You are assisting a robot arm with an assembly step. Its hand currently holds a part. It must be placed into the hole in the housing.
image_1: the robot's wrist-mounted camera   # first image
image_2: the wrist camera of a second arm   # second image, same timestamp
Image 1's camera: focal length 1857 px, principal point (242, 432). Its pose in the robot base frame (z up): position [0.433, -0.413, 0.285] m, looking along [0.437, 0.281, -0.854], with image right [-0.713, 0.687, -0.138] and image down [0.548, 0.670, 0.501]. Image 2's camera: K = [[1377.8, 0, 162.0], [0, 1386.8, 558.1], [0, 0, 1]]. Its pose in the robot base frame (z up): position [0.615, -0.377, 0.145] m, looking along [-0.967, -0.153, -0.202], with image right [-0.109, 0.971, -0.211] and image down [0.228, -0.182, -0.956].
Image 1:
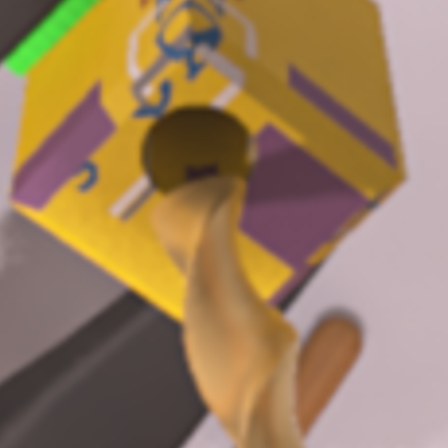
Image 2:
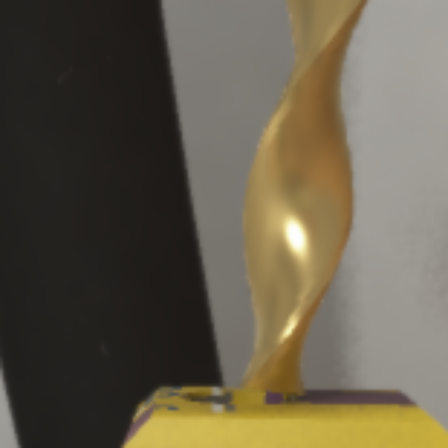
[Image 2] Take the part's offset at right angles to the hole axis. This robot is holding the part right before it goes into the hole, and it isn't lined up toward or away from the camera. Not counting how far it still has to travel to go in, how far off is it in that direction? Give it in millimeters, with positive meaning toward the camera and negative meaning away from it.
+3.1 mm
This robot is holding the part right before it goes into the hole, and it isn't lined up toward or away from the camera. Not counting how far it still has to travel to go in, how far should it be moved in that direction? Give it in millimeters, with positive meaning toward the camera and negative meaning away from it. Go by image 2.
-3.1 mm
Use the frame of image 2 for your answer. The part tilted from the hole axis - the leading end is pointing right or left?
Left
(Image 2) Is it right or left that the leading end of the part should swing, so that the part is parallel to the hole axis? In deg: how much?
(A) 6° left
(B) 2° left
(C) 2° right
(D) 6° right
D
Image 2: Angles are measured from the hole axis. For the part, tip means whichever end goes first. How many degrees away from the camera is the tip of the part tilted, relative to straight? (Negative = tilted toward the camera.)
-7°
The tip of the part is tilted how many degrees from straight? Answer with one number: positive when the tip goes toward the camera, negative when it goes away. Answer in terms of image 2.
+7°
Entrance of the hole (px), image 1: (198, 155)
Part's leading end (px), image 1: (198, 201)
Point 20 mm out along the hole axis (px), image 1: (198, 286)
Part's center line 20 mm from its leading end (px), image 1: (239, 330)
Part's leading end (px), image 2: (272, 391)
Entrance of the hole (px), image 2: (239, 397)
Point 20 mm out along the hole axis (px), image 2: (245, 158)
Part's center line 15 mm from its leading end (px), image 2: (298, 211)
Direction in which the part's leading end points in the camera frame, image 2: [-0.13, 0.98, 0.11]
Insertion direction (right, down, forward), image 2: [-0.01, 0.97, 0.23]
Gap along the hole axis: 0.9 mm
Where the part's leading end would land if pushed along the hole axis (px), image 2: (272, 402)
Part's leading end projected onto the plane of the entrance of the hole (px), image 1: (198, 195)
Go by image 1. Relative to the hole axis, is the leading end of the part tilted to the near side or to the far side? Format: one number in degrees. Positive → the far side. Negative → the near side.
1
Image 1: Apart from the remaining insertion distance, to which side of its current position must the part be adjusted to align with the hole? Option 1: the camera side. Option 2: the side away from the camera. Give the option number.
1
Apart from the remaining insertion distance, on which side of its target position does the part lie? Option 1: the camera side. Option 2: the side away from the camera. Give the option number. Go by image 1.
2
